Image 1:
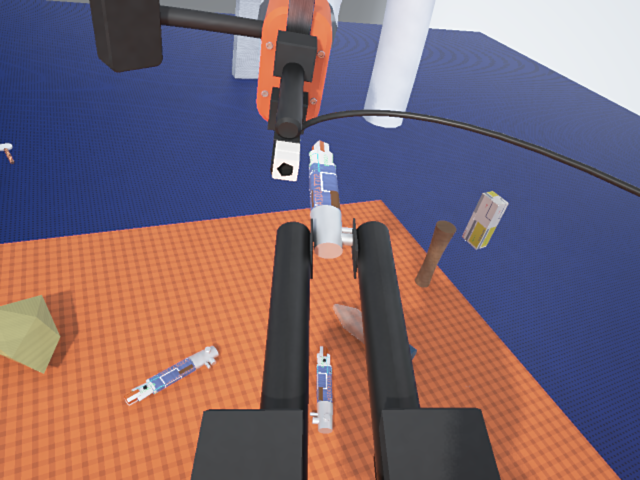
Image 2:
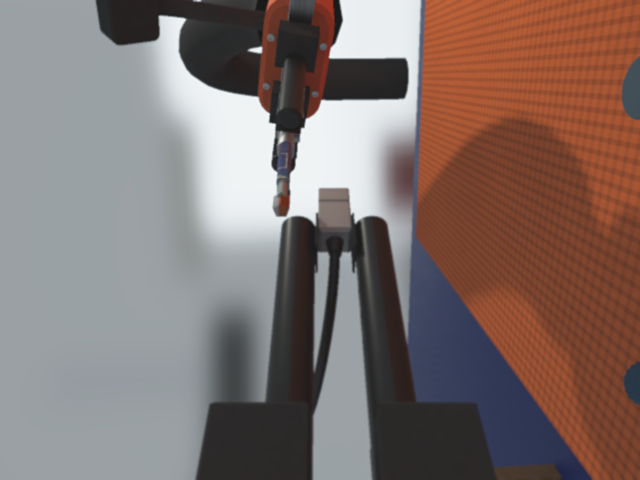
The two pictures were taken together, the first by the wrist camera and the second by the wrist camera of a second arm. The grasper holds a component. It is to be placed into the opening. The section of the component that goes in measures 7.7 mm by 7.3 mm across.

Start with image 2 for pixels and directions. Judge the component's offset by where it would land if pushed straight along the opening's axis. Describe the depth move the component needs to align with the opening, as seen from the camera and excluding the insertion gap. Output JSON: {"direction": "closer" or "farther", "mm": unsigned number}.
{"direction": "closer", "mm": 15.2}

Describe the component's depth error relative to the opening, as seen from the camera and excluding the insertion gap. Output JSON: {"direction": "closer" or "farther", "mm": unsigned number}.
{"direction": "farther", "mm": 15.2}

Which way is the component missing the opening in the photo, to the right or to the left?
It's missing it to the left.

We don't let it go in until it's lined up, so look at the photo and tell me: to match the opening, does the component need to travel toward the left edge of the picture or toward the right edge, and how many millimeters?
Toward the right edge, 21.2 mm

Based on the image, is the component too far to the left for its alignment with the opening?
Yes

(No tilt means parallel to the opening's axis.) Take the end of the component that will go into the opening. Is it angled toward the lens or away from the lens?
Toward the lens

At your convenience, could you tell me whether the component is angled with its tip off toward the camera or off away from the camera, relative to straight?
Toward
